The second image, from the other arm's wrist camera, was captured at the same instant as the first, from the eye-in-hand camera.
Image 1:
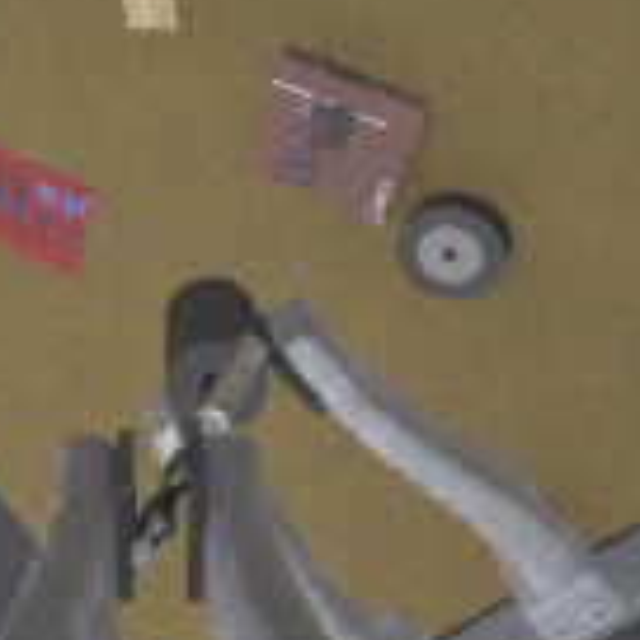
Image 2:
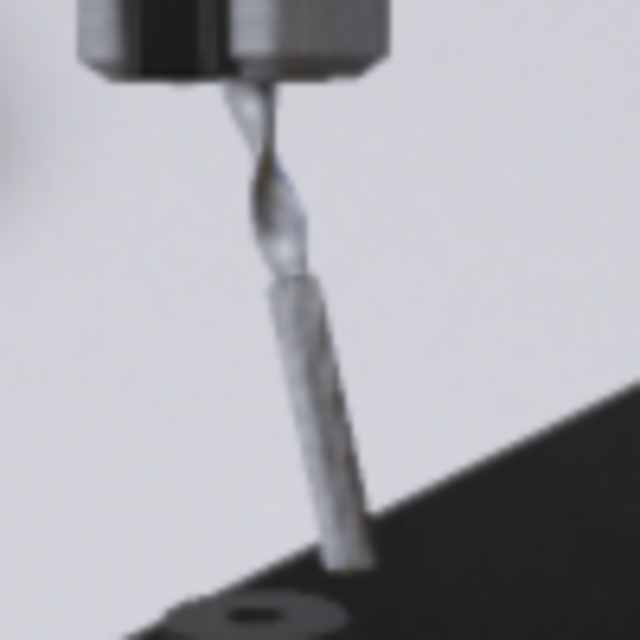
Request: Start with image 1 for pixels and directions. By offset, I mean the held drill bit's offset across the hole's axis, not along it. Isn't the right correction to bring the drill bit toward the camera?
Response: No
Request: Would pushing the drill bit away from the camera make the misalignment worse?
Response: No
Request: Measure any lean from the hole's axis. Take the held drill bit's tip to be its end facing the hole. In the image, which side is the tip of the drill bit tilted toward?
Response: Right
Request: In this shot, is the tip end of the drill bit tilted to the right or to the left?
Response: It's tilted to the right.
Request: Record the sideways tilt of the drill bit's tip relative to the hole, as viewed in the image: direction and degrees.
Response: Right, 15.9°
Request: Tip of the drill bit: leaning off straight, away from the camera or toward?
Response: Away
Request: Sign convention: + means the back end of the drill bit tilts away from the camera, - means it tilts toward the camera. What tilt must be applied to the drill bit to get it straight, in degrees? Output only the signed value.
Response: +2.4
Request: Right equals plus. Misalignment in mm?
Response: 6.4 mm
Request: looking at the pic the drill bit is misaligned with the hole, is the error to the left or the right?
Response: to the right
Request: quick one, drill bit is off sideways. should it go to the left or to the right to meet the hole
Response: to the left
